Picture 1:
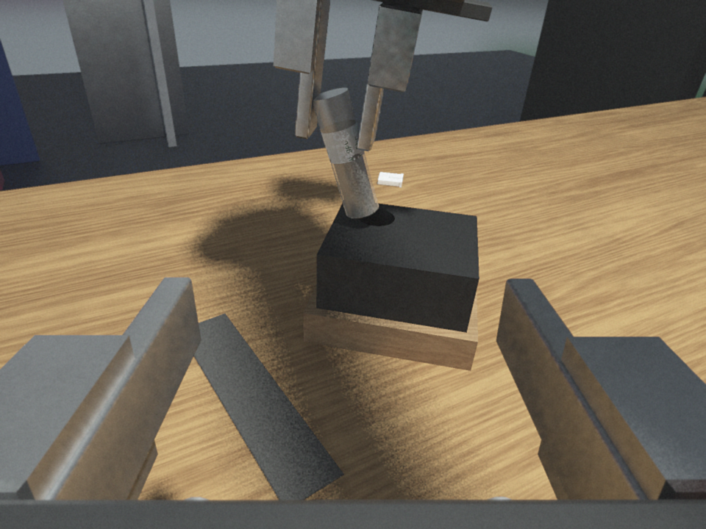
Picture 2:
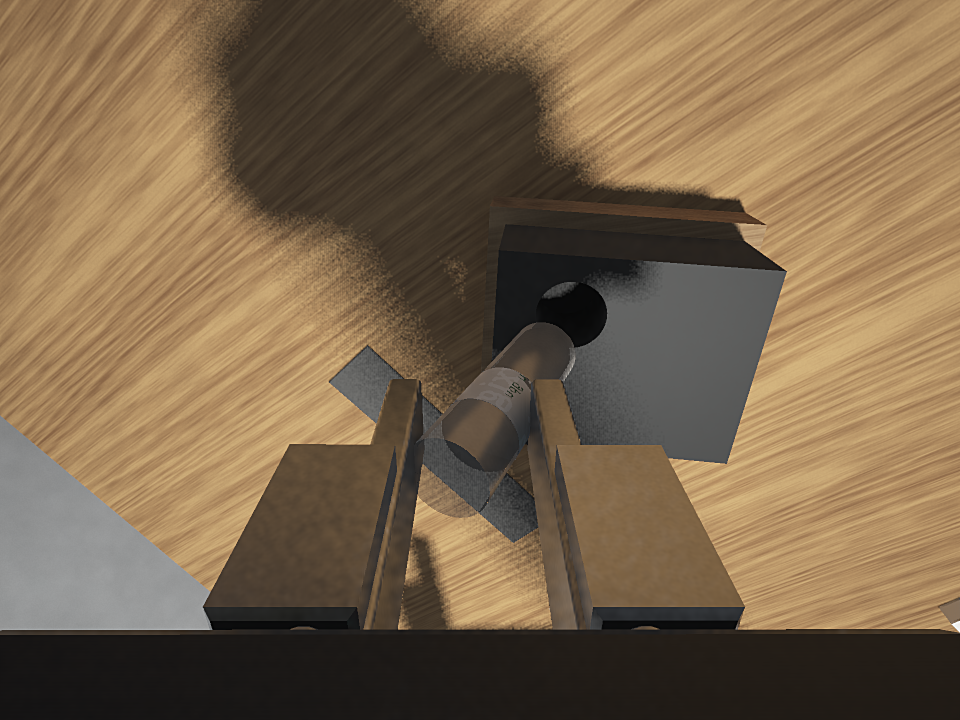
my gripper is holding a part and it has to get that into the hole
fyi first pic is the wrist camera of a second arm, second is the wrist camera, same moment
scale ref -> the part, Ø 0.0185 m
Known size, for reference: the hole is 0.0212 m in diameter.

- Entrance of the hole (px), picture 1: [376, 217]
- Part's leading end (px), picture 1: [362, 211]
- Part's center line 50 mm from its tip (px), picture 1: [337, 123]
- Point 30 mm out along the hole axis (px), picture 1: [380, 168]
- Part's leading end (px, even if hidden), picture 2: [545, 350]
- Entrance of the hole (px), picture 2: [571, 315]
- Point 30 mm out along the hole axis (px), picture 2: [577, 360]
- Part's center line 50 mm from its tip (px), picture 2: [476, 439]
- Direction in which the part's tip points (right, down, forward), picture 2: [0.40, -0.40, 0.82]
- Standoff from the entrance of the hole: 7.1 mm
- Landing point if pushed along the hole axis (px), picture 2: [545, 340]
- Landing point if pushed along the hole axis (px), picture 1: [362, 222]
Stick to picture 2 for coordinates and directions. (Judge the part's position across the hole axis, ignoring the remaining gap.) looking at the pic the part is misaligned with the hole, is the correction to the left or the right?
to the right
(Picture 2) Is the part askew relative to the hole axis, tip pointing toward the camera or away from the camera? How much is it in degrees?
Away, 3°
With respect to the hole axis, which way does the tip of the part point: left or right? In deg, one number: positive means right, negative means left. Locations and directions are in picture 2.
18
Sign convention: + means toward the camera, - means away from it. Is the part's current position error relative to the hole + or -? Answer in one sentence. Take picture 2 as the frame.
The error is -.
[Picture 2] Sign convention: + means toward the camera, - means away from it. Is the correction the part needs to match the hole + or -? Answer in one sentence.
The correction is +.
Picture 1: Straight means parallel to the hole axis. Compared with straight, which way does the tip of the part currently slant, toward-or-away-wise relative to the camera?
Toward the camera
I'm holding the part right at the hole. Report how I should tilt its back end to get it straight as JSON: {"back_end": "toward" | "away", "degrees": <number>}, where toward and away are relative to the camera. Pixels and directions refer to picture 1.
{"back_end": "toward", "degrees": 2}
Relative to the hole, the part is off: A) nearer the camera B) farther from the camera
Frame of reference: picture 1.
A
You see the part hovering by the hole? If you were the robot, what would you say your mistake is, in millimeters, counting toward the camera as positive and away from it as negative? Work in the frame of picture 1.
+7.8 mm
